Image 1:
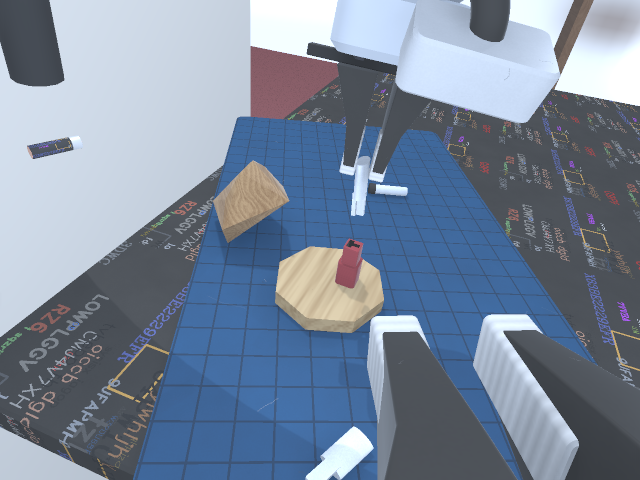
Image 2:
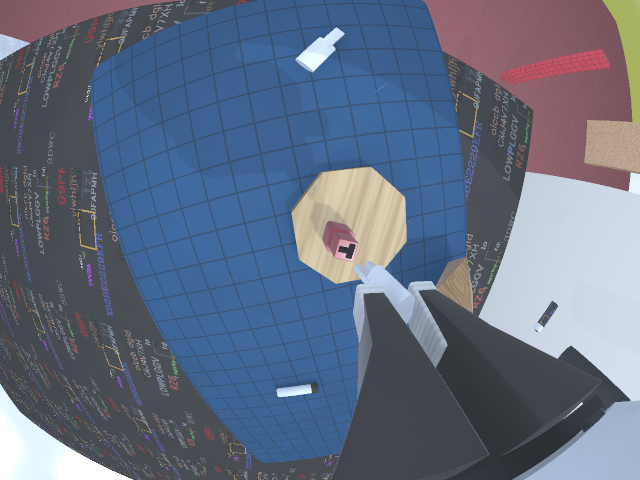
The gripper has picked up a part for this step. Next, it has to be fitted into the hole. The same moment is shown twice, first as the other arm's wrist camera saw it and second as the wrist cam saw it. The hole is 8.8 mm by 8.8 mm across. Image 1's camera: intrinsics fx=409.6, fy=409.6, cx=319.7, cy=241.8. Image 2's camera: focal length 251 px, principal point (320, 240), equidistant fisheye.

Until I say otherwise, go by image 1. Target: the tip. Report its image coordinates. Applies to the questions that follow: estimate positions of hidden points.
(358, 214)
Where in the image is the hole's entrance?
(353, 244)
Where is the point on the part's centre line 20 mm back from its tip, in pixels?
(360, 187)
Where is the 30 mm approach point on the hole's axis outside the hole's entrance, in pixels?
(360, 209)
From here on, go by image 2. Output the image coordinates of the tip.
(361, 267)
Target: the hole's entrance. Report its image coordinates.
(346, 250)
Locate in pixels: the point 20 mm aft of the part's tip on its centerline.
(379, 289)
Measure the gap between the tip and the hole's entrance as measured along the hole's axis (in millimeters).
26.9
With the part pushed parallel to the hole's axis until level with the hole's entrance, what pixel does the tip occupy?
(348, 248)
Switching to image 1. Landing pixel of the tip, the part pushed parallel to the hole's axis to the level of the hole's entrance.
(352, 245)
